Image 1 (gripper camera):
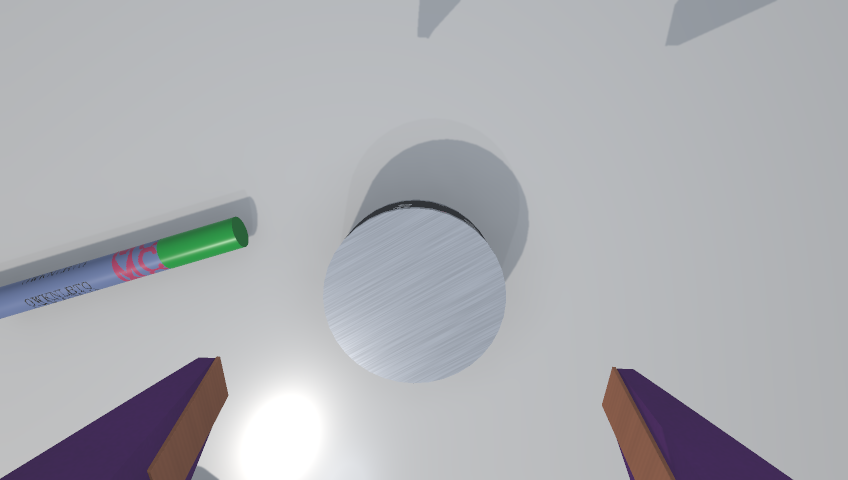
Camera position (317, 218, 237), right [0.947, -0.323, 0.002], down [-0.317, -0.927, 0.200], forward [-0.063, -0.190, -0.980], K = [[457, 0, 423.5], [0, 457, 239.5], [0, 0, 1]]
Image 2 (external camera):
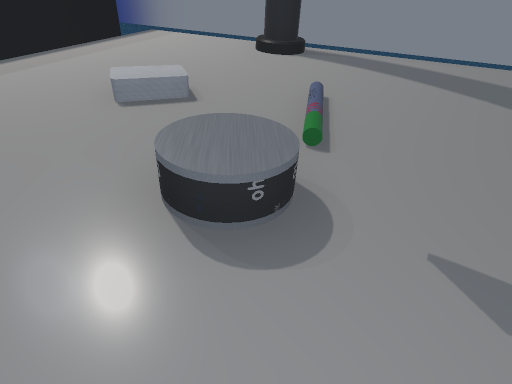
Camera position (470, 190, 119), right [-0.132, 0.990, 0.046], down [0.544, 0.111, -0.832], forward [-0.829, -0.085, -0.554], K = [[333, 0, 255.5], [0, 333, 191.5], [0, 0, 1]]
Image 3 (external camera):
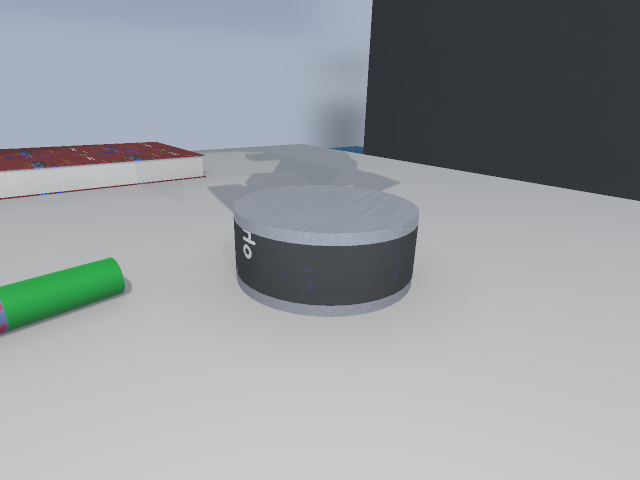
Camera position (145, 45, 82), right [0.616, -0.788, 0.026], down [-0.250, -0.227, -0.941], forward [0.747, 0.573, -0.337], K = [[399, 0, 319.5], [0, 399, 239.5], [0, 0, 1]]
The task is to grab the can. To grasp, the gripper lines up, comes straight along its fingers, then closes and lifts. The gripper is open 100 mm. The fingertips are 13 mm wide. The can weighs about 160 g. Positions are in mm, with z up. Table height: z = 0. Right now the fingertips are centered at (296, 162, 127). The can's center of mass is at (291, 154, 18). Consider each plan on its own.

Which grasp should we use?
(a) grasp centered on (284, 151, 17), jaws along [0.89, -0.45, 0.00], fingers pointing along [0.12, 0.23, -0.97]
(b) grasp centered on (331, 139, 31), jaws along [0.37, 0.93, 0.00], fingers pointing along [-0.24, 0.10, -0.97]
(a)
